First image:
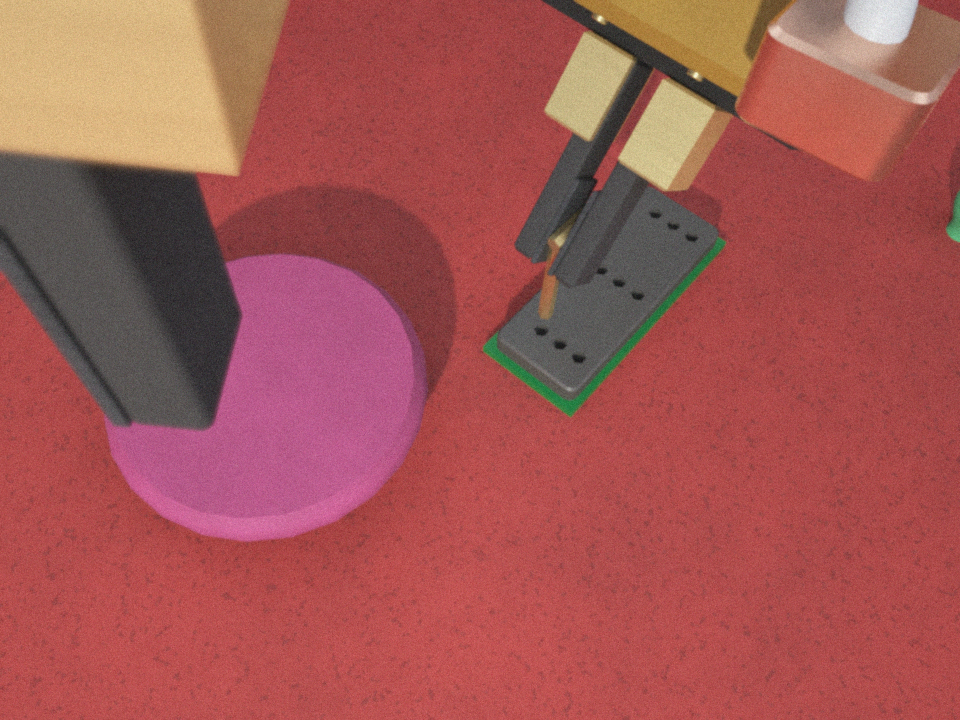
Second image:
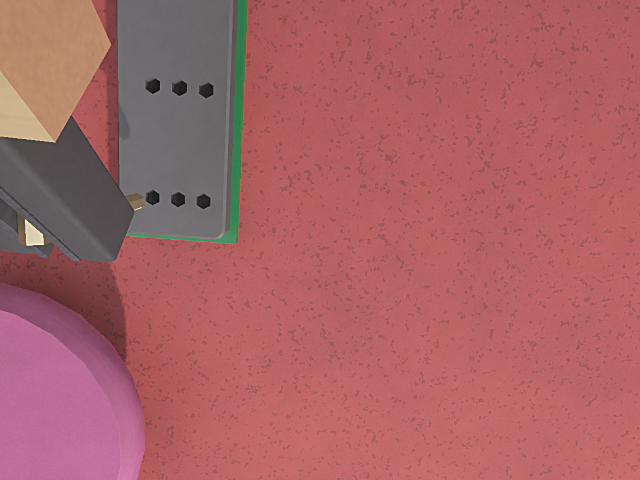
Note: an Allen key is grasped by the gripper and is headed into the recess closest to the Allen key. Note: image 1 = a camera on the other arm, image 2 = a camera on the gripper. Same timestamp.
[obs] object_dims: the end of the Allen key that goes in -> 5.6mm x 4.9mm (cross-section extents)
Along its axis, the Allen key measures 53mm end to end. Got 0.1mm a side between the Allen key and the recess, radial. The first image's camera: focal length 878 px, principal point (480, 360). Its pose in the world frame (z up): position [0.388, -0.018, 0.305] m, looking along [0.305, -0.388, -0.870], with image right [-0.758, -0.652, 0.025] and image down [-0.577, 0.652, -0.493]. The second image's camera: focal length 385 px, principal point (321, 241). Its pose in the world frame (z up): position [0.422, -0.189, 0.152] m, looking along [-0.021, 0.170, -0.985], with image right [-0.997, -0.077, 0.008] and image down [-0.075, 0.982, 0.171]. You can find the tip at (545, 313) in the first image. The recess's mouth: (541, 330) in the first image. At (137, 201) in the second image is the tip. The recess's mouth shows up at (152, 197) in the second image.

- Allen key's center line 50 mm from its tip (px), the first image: (558, 240)
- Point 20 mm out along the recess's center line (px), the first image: (546, 302)
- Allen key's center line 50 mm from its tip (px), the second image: (35, 229)
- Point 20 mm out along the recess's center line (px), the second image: (125, 201)
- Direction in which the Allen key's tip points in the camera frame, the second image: [-0.04, -0.22, 0.98]
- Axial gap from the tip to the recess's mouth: 13 mm
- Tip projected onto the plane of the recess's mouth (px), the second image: (154, 198)
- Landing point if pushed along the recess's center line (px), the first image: (542, 331)

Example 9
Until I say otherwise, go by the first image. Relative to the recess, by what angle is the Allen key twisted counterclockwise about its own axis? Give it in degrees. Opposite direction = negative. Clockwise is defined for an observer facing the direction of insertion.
-1.8

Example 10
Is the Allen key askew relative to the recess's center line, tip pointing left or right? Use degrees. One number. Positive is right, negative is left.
-0.5

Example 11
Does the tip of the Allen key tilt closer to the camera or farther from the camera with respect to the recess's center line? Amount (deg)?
Farther, 3.3°

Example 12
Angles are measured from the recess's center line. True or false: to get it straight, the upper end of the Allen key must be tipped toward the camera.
False

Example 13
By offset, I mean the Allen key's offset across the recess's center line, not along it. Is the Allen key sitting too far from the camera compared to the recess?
No

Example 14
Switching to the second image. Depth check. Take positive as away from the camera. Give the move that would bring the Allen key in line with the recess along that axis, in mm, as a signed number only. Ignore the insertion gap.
+1
